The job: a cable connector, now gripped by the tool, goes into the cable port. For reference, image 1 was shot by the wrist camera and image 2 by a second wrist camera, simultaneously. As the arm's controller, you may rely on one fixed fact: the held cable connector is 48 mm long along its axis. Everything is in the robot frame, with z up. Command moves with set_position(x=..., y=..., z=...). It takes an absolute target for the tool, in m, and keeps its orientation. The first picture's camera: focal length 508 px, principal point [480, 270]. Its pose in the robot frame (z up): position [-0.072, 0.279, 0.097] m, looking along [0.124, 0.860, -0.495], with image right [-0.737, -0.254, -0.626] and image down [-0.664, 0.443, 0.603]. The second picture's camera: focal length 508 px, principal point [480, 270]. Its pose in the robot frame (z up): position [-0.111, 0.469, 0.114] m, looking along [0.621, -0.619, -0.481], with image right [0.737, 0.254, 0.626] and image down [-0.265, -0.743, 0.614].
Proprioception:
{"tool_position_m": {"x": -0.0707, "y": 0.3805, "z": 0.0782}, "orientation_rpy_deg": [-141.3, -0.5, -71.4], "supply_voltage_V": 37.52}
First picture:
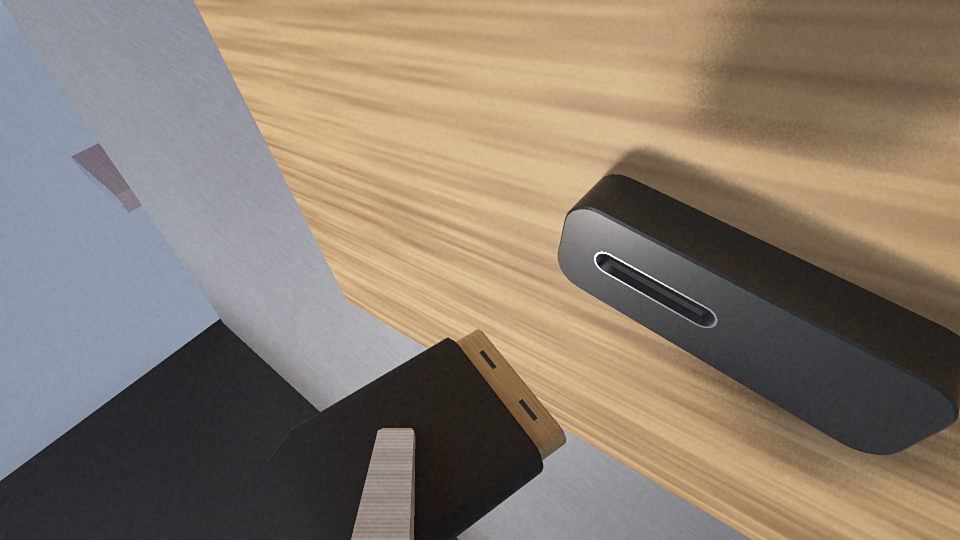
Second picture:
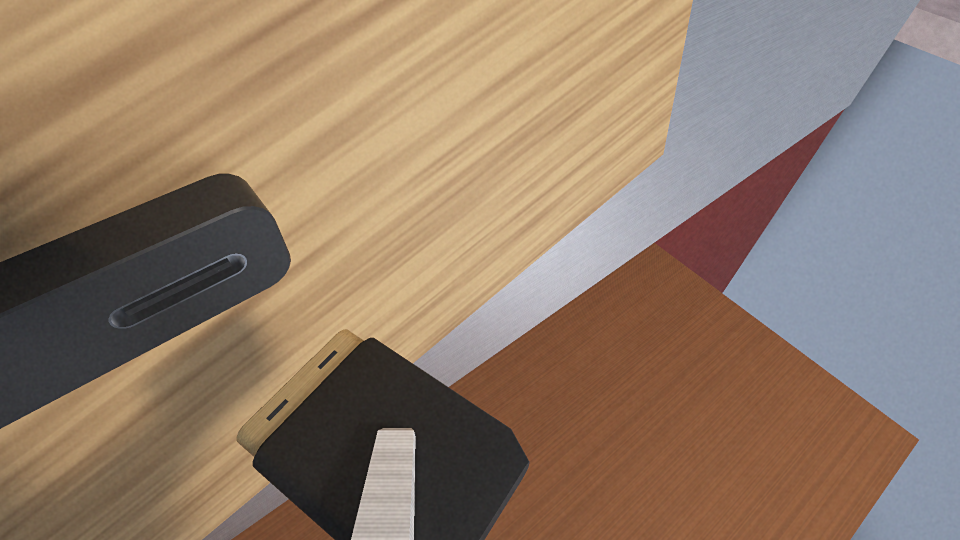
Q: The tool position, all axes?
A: {"x": -0.0707, "y": 0.3805, "z": 0.0782}
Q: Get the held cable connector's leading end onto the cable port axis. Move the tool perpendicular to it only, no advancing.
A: set_position(x=-0.0804, y=0.3766, z=0.0782)
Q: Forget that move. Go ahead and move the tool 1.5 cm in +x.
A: set_position(x=-0.0557, y=0.3805, z=0.0782)
